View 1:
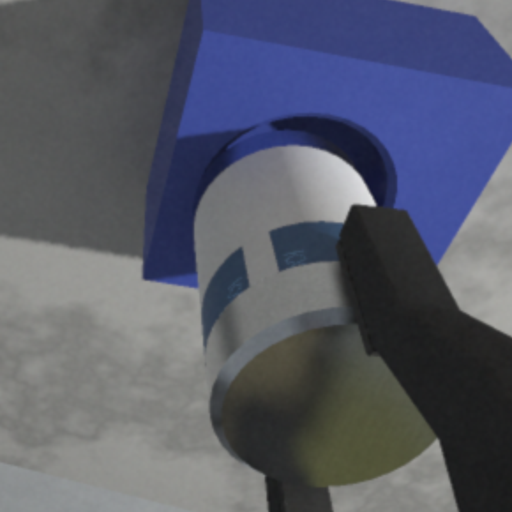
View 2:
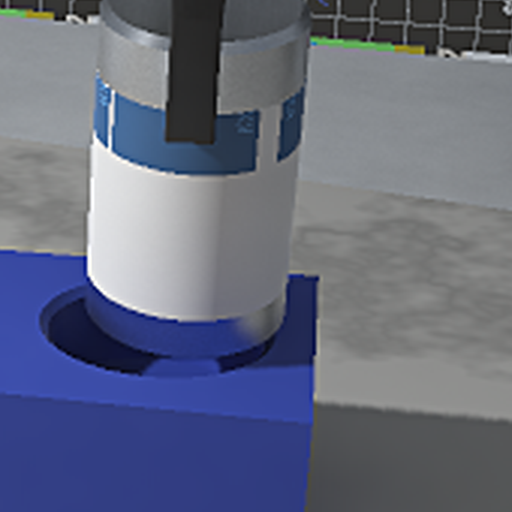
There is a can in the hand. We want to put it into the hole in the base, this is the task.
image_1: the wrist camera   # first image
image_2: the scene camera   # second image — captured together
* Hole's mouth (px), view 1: [294, 202]
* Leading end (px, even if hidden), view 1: [275, 205]
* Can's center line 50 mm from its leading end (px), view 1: [309, 324]
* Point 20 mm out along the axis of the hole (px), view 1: [305, 248]
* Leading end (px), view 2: [183, 313]
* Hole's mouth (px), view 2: [156, 325]
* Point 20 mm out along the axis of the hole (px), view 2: [161, 243]
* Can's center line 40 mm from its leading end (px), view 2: [194, 153]
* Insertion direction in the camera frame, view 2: [0.01, 0.92, 0.39]
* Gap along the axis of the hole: 0.004 m
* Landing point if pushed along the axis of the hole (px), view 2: [182, 328]
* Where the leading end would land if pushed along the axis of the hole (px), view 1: [274, 197]
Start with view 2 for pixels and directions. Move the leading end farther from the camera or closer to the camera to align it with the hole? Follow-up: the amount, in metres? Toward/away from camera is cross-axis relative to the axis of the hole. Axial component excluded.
Farther, 0.001 m
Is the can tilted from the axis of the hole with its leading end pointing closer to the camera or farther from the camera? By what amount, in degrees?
Farther, 6.4°
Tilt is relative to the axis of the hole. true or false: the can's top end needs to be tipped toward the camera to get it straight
false
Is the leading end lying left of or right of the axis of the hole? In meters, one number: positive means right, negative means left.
+0.006
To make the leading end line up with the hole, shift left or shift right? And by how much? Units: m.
Left, 0.006 m
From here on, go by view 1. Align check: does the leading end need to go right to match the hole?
Yes
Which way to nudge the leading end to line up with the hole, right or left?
Right
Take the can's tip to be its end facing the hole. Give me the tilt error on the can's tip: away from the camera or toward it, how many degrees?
Away from the camera, 5.8°
